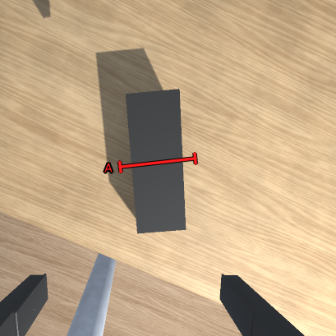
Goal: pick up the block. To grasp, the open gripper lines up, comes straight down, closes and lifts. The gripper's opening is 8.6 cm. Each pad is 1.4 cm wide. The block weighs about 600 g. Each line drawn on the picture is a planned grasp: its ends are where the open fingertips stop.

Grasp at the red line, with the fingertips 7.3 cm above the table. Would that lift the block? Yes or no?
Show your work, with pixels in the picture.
Open fingertips: (120, 166) and (195, 158)
Way in: clear.
Between the pads: nothing. They close 0.4 cm short of it.
Answer: No
